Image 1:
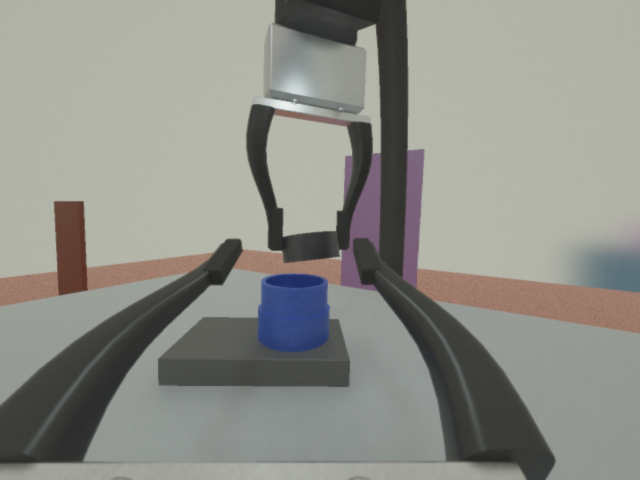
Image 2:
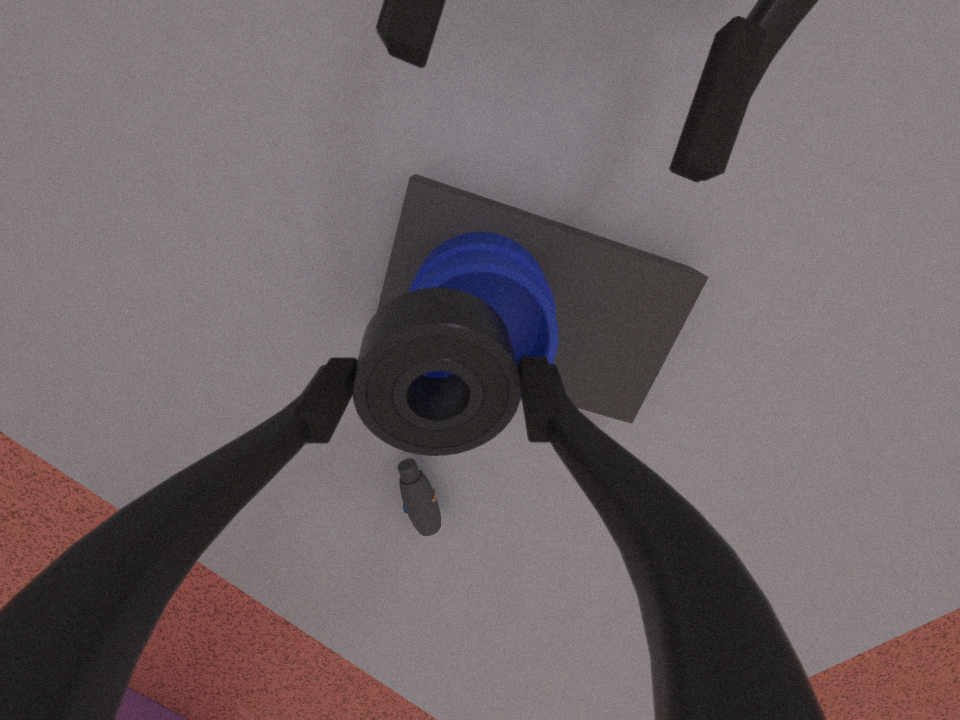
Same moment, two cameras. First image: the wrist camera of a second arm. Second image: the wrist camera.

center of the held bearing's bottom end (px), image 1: [311, 259]
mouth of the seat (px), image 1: [295, 280]
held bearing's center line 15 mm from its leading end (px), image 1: [309, 240]
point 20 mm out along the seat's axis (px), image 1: [295, 253]
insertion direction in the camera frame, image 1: [-0.03, 1.00, 0.08]
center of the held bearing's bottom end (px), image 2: [437, 355]
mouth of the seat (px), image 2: [480, 341]
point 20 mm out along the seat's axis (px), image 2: [479, 368]
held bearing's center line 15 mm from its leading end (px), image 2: [438, 387]
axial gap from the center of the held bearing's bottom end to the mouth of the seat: 15.3 mm
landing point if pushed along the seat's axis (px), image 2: [441, 335]
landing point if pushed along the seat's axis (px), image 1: [311, 279]

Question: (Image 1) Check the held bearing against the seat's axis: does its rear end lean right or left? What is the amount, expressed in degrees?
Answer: left, 8°

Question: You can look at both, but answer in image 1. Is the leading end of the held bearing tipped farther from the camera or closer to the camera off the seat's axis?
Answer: closer

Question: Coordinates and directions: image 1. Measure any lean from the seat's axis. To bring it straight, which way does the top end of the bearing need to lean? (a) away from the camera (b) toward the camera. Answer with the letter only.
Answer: b

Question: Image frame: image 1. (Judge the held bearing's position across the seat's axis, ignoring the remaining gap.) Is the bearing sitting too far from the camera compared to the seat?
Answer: Yes

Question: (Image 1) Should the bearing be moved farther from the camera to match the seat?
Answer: No
